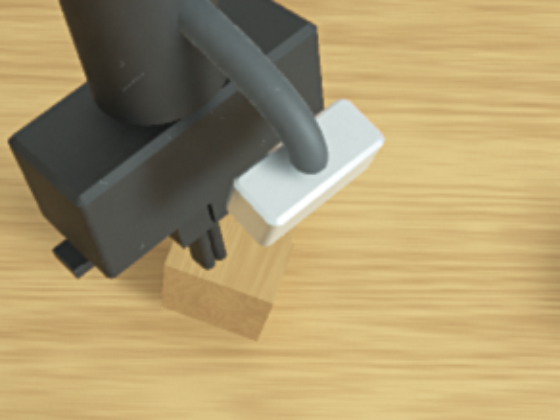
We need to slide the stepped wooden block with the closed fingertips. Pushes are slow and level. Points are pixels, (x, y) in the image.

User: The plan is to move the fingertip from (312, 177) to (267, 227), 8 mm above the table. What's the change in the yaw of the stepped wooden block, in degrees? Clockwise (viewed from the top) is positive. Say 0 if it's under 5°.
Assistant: 0
